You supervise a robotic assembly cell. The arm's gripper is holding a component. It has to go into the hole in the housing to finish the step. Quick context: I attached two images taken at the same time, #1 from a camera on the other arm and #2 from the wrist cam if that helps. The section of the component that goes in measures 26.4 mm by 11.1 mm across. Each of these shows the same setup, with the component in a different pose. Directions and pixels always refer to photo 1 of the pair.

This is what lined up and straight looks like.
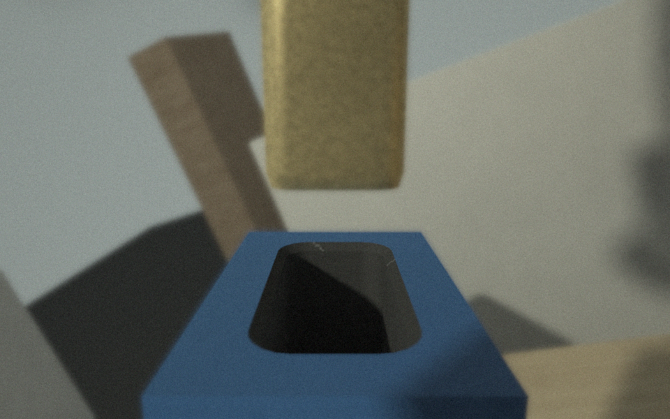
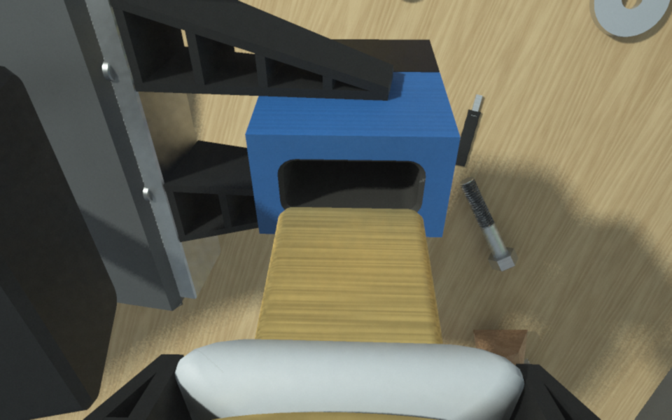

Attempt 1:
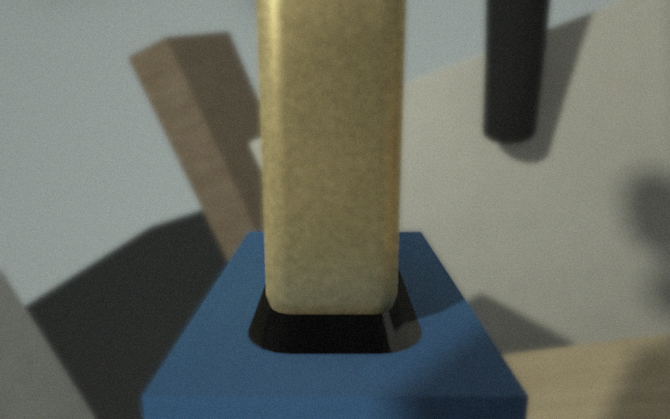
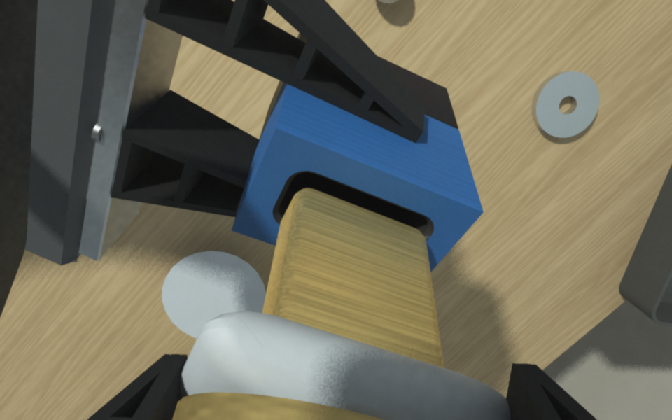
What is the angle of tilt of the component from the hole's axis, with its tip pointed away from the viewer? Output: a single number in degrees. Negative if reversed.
0

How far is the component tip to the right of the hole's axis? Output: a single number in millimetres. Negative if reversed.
-0.3

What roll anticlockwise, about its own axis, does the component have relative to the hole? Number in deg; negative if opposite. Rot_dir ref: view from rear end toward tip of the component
0
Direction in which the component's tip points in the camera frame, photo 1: [0.00, 0.97, 0.23]

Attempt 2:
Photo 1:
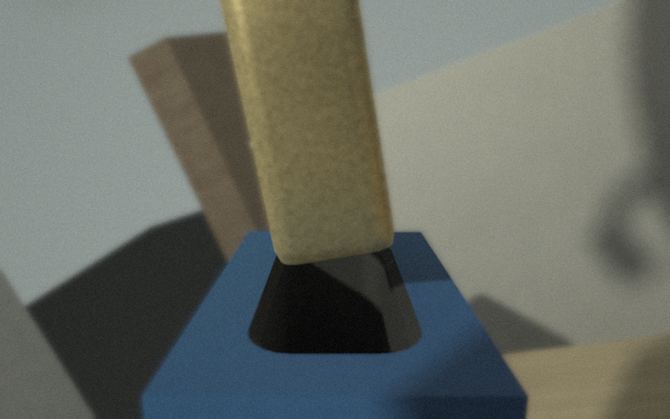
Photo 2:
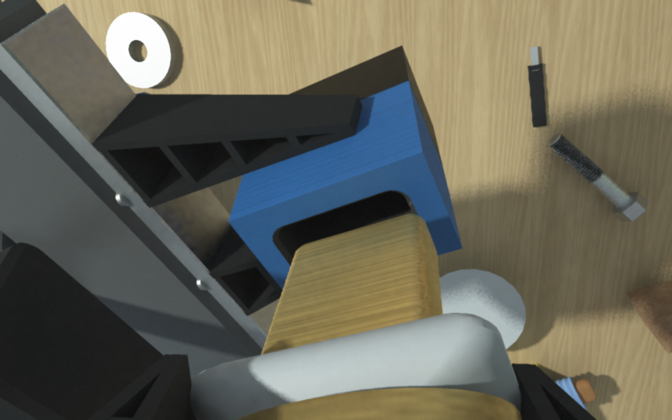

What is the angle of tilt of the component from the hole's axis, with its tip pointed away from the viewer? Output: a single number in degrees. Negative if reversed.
1

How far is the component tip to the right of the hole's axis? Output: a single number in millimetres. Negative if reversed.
0.3

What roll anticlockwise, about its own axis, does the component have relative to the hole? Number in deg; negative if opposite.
-1
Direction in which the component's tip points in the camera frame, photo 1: [0.18, 0.96, 0.24]
